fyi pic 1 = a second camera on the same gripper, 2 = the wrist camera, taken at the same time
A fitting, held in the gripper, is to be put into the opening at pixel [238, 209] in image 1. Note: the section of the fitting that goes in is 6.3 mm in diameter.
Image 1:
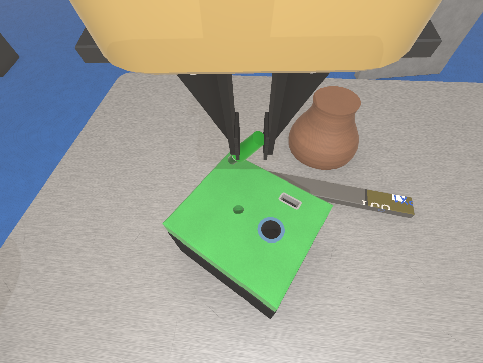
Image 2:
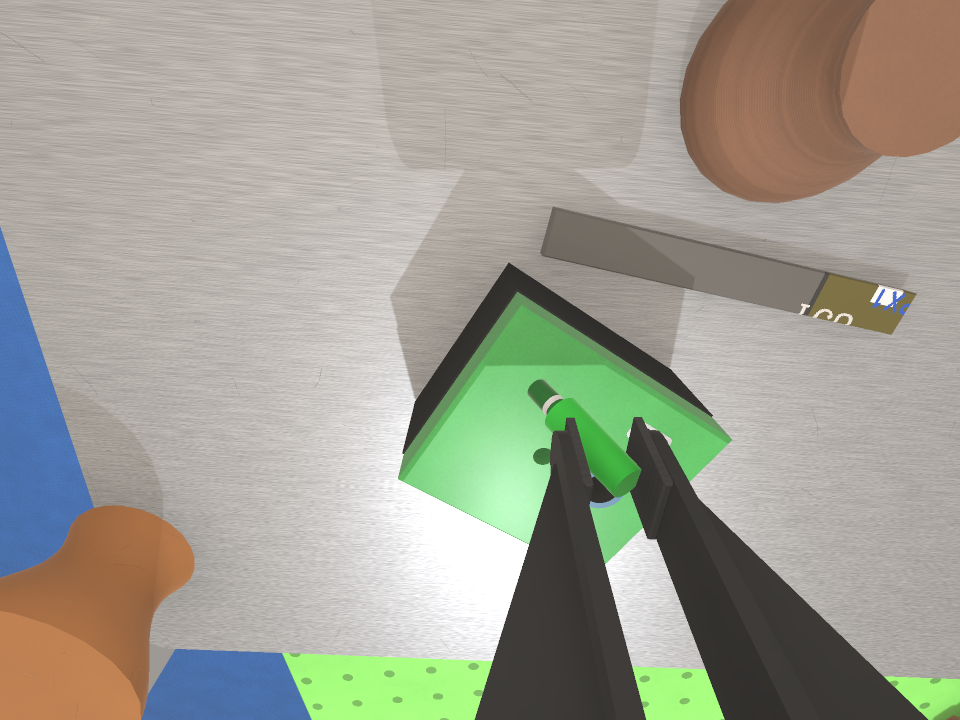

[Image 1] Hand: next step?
Tilt the fitting's back end 27° left and 20° to the far side, pivoting on its tip. Move the fitting 1 mm right and 31 mm to the near side. Then guide it straight in.
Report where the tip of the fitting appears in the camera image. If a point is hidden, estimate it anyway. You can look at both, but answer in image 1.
(231, 160)
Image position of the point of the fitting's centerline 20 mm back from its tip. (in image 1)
(245, 149)
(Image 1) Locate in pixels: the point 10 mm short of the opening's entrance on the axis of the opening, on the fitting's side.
(237, 201)
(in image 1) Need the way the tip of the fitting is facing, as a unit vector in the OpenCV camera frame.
[-0.46, 0.27, 0.85]
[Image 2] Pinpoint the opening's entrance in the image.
(543, 456)
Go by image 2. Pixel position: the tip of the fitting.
(536, 387)
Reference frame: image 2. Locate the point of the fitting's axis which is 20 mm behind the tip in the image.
(583, 436)
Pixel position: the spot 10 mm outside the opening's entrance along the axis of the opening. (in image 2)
(547, 475)
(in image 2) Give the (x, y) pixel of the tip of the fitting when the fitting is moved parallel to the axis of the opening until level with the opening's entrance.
(531, 369)
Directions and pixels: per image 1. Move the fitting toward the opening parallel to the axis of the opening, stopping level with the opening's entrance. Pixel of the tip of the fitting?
(232, 170)
